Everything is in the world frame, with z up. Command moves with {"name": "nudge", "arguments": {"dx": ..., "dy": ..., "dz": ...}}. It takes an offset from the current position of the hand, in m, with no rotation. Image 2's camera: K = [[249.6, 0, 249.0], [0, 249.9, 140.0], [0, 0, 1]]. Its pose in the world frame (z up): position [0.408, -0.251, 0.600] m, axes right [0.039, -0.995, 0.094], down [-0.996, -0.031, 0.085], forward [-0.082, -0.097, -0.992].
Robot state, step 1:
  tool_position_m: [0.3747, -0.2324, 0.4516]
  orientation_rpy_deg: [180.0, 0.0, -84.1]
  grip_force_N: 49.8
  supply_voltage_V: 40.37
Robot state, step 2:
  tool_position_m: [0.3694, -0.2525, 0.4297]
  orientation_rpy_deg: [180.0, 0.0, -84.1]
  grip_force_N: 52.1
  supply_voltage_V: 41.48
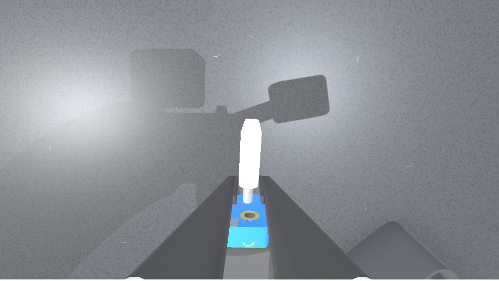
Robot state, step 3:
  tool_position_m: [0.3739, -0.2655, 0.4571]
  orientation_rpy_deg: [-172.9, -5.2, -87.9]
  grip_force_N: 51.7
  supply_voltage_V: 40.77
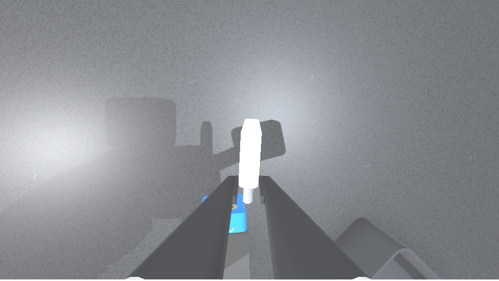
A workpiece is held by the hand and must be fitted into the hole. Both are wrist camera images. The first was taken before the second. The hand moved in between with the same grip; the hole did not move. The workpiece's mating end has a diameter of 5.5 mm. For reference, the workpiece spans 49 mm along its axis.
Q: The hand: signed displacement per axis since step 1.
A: [-0.0008, -0.0331, 0.0055]
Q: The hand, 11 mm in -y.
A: {"name": "nudge", "arguments": {"dx": 0.0000, "dy": -0.0110, "dz": 0.0000}}
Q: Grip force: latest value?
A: 51.7 N
